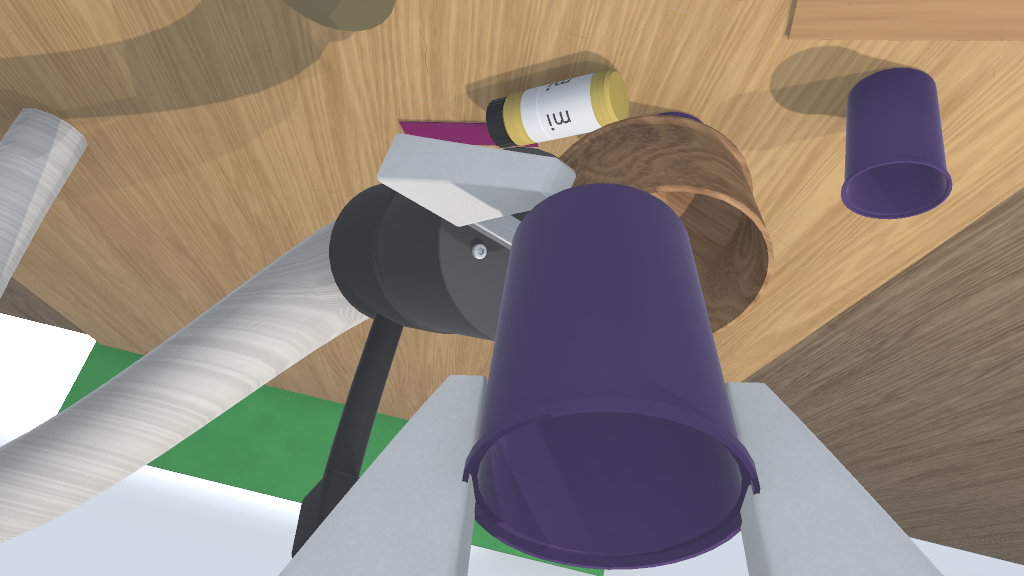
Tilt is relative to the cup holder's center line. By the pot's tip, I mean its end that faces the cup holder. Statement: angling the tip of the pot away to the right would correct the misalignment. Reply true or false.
false
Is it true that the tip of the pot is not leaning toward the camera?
Yes
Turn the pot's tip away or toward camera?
toward
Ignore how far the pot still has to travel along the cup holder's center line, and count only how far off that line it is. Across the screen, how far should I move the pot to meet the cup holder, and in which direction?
13.2 mm to the right
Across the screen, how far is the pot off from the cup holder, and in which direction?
13.2 mm to the left
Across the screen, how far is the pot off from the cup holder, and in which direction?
13.2 mm to the left
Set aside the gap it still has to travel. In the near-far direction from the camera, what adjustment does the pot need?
Move it farther from the camera.
